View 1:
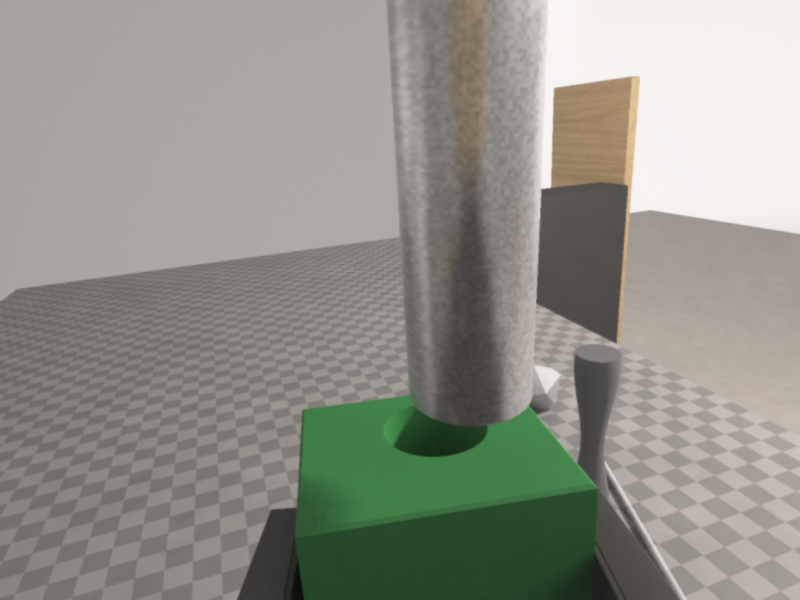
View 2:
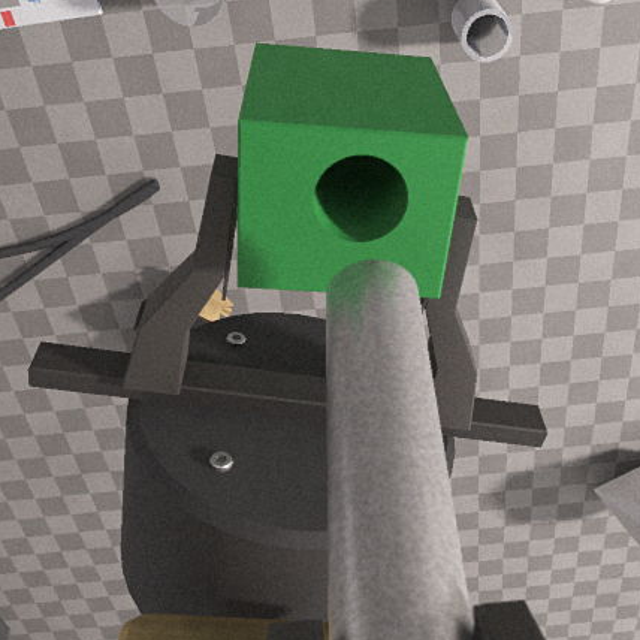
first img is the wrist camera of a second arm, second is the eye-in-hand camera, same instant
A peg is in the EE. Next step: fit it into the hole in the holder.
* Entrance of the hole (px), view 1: (435, 427)
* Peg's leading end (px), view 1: (469, 389)
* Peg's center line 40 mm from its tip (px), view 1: (467, 67)
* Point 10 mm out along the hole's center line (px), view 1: (432, 371)
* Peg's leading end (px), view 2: (372, 297)
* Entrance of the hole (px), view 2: (361, 199)
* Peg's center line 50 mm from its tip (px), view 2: (392, 534)
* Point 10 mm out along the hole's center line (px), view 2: (364, 224)
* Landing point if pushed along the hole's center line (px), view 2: (367, 262)
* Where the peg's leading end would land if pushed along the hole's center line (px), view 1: (472, 469)
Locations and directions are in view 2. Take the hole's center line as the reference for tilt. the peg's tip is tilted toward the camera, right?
yes
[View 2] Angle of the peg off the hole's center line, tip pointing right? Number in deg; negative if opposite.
1.4
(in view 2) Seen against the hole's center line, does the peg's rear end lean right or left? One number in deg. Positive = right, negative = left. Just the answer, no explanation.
-1.4
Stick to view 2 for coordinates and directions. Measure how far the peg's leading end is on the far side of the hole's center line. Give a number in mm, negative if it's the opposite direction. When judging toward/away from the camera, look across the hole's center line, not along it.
13.1
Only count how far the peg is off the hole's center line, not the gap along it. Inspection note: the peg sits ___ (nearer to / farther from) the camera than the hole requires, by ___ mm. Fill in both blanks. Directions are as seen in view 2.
Farther from, 13.1 mm
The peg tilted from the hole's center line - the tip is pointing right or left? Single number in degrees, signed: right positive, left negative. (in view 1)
-1.0
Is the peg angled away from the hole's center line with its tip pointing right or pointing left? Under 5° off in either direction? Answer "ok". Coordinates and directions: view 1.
ok
